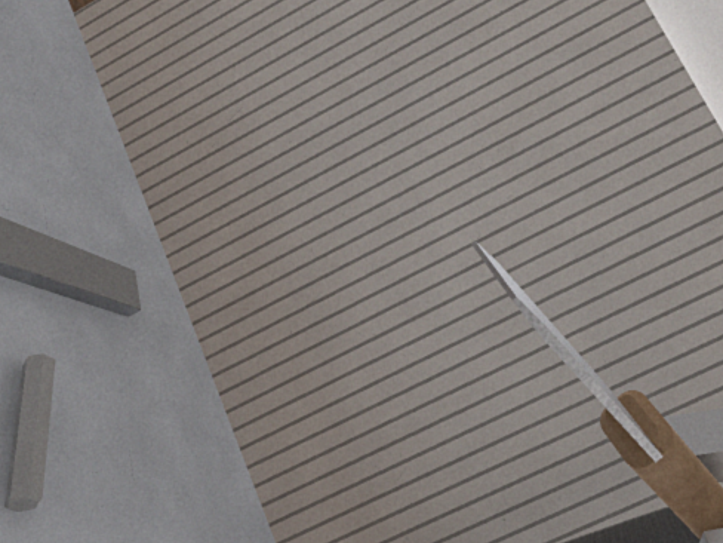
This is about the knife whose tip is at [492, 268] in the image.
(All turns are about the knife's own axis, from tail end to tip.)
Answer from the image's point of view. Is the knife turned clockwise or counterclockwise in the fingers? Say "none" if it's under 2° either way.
counterclockwise
